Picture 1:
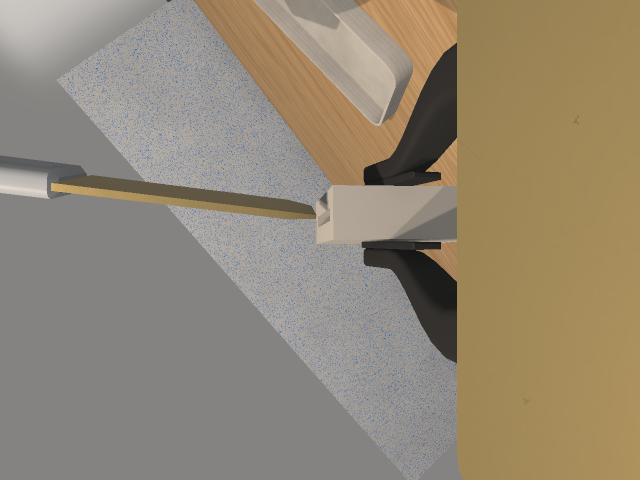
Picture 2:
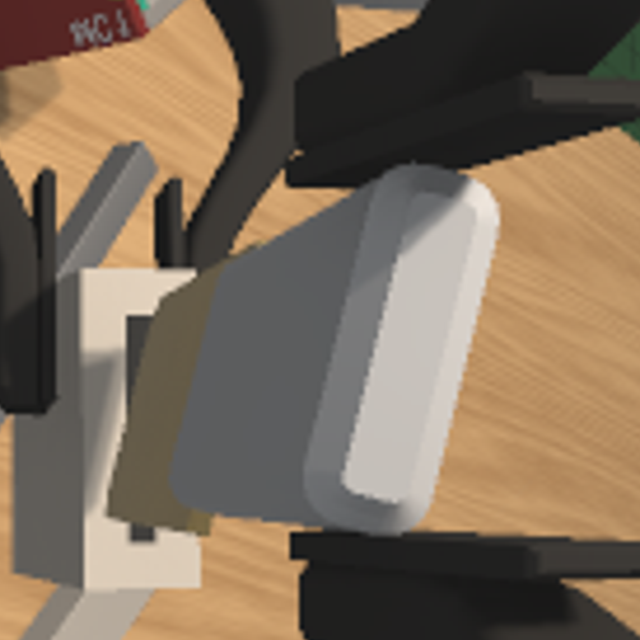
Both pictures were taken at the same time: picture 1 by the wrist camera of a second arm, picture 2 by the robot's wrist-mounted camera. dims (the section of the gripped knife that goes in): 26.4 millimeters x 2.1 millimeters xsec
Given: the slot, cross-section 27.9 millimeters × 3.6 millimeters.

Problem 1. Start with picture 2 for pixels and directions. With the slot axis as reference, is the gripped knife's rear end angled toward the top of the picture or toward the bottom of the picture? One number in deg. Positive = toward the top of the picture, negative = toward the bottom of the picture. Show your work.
Tip at (132, 411)
50 mm back along its center line: (198, 396)
If it were straight, that would be at (259, 396)
The difference has a component of 0.5 px toward the bottom of the picture
At about 10.31 px/mm, that's 0.5 / 10.31 = 0.0 mm
Its rear end leans asin(0.0 / 50) = 0° that way
=> 0
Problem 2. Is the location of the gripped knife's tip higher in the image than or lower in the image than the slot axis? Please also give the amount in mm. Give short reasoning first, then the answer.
Tip at (132, 411), slot at (141, 428)
Gap along the axis ≈ 3.3 mm
Pushed straight in, it lands at (125, 412)
Its miss has a component of 16.4 px toward the top of the picture
Scale that way ≈ 8.2 px/mm
Offset = 16.4 / 8.2 = 2.0 mm
=> Higher, 2.0 mm
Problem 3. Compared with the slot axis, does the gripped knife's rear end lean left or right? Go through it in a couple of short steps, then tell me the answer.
Tip at (132, 411)
50 mm back along its center line: (198, 396)
If it were straight, that would be at (259, 396)
The difference has a component of 60.1 px left
At about 9.81 px/mm, that's 60.1 / 9.81 = 6.1 mm
Its rear end leans asin(6.1 / 50) = 7° that way, so its tip points right
=> Left
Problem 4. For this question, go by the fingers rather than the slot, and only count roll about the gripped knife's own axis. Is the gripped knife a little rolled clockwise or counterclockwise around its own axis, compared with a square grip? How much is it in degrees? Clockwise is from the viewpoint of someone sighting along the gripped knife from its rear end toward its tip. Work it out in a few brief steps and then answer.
Across its tip, its midline runs from (112, 489) to (151, 333)
Square in the fingers, that would run from (133, 491) to (131, 331)
So it's rolled about 15° clockwise
=> Clockwise, 15 degrees
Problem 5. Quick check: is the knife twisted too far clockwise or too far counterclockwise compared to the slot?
clockwise
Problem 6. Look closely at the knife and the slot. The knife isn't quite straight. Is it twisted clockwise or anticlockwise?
clockwise
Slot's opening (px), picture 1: (323, 218)
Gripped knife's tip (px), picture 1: (313, 211)
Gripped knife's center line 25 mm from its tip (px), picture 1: (231, 201)
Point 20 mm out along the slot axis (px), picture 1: (258, 218)
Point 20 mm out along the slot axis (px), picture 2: (185, 425)
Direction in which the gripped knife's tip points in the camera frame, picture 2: [-0.10, 0.01, 0.99]
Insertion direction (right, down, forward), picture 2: [-0.22, 0.01, 0.97]
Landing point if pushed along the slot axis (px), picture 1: (324, 211)
